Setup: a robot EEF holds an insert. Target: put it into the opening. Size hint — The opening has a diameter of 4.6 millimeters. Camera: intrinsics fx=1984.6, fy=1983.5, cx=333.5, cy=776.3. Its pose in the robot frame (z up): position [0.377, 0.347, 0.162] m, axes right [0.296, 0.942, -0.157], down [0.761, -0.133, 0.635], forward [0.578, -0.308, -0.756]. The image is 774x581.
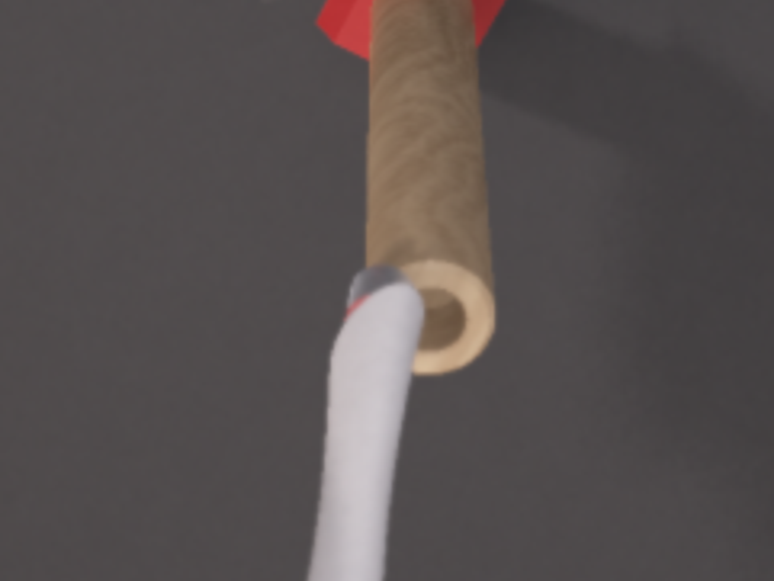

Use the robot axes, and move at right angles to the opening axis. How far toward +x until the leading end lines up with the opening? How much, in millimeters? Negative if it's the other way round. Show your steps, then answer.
Move to the right ≈ 3.0 mm, along [0.27, 0.95, -0.13]
Move away from the viewer ≈ 2.7 mm, along [0.96, -0.28, -0.08]
x: 3.0 × 0.27 + 2.7 × 0.96 = 3.4 mm
So: 3.4
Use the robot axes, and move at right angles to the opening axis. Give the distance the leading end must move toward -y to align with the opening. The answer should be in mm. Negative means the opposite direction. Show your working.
Move to the right ≈ 3.0 mm, along [0.27, 0.95, -0.13]
Move away from the viewer ≈ 2.7 mm, along [0.96, -0.28, -0.08]
y: 3.0 × 0.95 + 2.7 × -0.28 = 2.1 mm
So: -2.1
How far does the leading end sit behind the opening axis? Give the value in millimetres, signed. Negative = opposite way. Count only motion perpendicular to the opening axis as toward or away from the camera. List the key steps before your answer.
Leading end at (382, 291), opening at (430, 322)
Gap along the axis ≈ 0.8 mm
Pushed straight in, it lands at (382, 285)
Its miss has a component of 38.1 px toward the viewer
Scale that way ≈ 13.93 px/mm
Offset = 38.1 / 13.93 = 2.7 mm
So: -2.7
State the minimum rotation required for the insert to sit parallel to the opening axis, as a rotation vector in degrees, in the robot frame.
[-4, 0, 0]
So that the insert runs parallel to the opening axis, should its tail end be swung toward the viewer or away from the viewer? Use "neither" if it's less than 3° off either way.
neither
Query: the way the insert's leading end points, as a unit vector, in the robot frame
[-0.11, -0.04, -0.99]
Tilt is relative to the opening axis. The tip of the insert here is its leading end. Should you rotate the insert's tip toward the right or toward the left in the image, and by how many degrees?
Toward the left, 4°
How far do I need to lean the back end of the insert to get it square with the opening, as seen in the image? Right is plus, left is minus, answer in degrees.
4°
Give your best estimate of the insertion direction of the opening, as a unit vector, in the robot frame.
[-0.11, -0.11, -0.99]
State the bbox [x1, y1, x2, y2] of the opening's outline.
[394, 290, 466, 353]
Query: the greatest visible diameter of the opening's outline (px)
73
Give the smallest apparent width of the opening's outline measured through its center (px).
63
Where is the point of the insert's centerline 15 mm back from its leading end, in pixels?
(363, 432)
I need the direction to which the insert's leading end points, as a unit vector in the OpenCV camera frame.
[0.09, -0.71, 0.70]
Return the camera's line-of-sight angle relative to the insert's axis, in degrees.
32
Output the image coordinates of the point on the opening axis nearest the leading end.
(430, 328)
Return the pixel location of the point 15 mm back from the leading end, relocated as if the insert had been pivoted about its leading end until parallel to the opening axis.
(382, 428)
